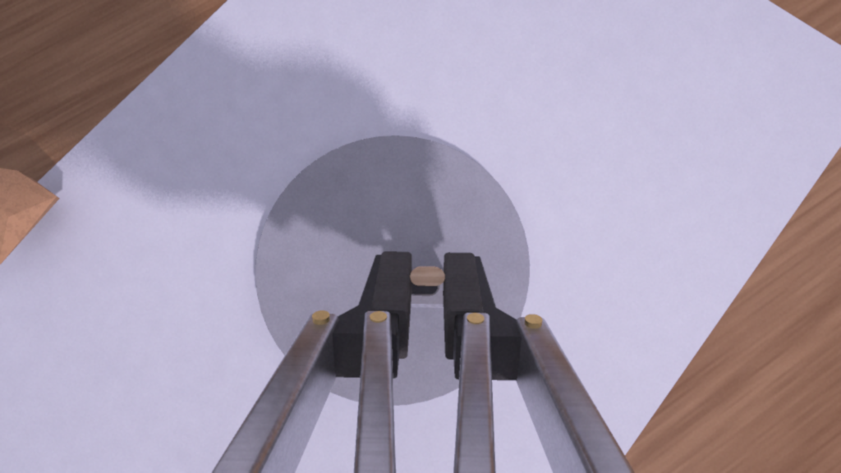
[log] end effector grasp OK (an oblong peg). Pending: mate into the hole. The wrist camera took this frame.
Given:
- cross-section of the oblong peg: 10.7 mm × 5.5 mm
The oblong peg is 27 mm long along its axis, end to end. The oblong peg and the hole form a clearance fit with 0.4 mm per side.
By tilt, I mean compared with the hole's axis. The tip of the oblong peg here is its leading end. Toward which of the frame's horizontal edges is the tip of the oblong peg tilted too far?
Toward the top edge
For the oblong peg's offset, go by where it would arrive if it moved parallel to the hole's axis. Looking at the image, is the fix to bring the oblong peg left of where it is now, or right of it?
The fix is to bring it left.
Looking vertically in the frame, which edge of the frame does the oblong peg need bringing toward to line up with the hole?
The bottom edge
